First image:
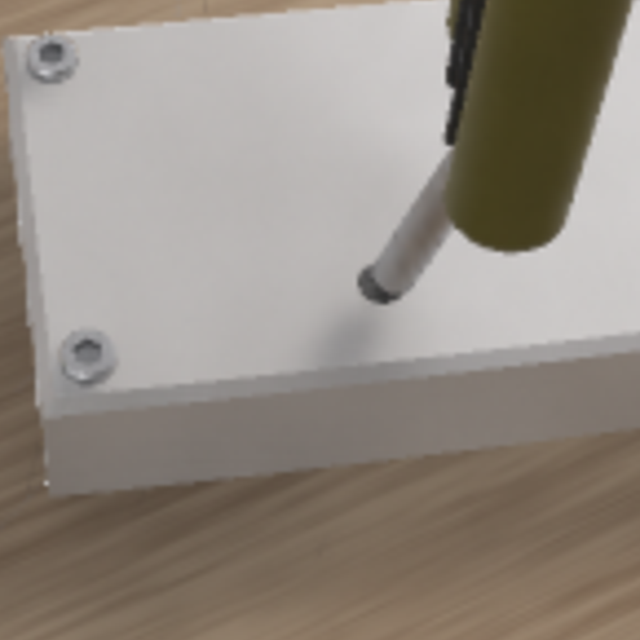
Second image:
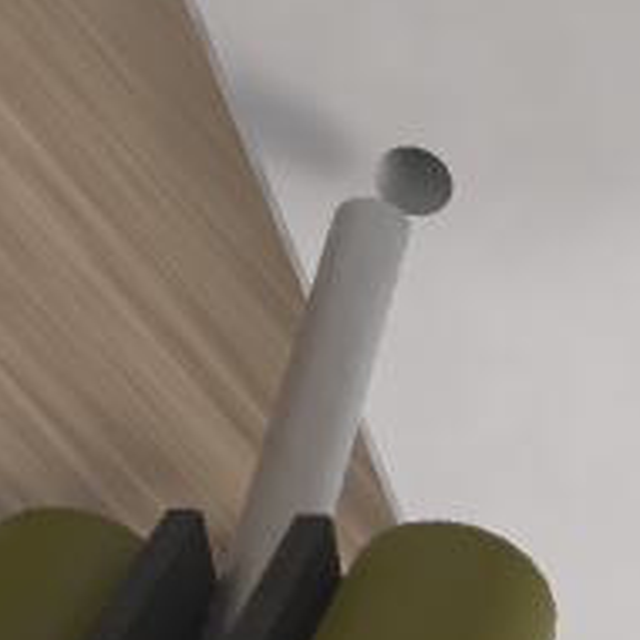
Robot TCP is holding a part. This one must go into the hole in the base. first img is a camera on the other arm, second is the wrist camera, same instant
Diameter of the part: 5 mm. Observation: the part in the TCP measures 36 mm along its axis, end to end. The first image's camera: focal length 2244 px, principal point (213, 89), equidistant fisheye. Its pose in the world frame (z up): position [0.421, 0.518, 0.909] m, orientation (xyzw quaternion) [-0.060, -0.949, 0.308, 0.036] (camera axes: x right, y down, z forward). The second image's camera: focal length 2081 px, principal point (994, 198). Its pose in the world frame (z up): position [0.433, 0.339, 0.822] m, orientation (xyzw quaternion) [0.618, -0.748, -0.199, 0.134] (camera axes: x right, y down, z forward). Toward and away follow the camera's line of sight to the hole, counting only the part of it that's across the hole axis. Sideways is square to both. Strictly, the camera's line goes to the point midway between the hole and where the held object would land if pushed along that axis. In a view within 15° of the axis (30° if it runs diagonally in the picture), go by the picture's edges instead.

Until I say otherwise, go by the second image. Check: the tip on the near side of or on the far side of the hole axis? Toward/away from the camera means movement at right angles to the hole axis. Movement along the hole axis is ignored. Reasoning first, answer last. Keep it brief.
The second image: tip at (372, 224), hole at (413, 181)
The first image: tip at (393, 274), hole at (381, 283)
Let g be the gap along the axis, d the offset away from the second image's camera, and s the offset to the right in the second image
s ≈ -0.7 mm
In the second image it looks 3.8 mm out along the axis: 0.54 g + 0.84 d = 3.8
In the first image it looks 1.1 mm out along the axis: 0.53 g - 0.4 d + 0.75 s = 1.1
Solving: g = 4.4 mm, d = 1.7 mm
=> Far side

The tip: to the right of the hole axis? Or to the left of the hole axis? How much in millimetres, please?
0.7 mm left

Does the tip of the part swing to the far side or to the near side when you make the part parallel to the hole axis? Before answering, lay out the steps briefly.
If it were straight, the part would be seen about 34° from end-on
It's seen about 46° from end-on
Its back end leans 46 - 34 = 12° to the far side, so its tip points to the near side
=> Far side

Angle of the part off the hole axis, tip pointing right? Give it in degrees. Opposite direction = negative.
-12
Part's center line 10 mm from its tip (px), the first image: (428, 223)
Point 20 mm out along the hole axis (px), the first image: (400, 181)
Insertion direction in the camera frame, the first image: [-0.03, 0.59, 0.81]
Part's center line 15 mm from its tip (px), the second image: (321, 395)
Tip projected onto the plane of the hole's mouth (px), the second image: (392, 193)
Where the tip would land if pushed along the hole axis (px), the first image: (389, 295)
